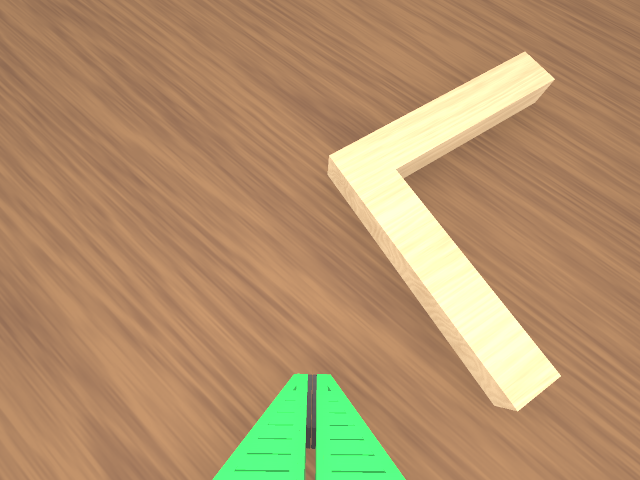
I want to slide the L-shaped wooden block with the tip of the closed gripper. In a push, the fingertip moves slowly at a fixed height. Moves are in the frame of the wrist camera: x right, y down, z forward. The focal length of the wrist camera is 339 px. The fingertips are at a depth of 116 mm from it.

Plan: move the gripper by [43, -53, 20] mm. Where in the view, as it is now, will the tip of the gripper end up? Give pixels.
[419, 231]

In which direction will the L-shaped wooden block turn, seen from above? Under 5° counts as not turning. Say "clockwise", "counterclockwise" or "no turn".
no turn
